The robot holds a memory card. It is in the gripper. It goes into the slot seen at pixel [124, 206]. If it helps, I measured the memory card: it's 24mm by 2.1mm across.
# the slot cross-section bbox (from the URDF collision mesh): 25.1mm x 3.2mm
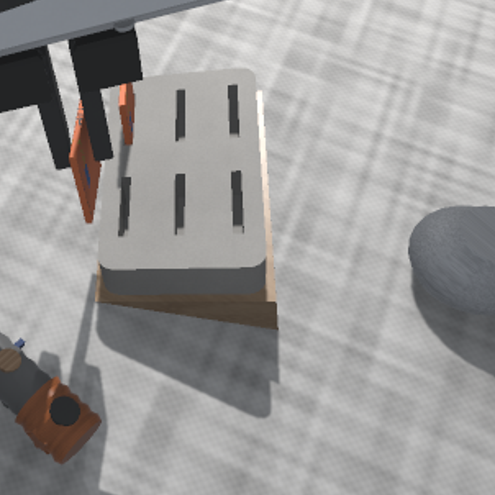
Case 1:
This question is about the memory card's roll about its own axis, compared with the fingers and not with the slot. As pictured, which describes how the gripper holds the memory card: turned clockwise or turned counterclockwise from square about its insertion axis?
It's held turned clockwise from square.
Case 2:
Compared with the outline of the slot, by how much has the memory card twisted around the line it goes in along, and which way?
Clockwise, 3°.
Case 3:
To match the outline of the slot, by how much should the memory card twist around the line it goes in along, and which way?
Anticlockwise, 3°.
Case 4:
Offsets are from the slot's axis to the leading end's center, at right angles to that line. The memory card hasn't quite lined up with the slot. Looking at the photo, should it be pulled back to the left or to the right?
It should be pulled back to the right.
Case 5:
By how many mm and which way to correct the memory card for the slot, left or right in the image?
8.8 mm right
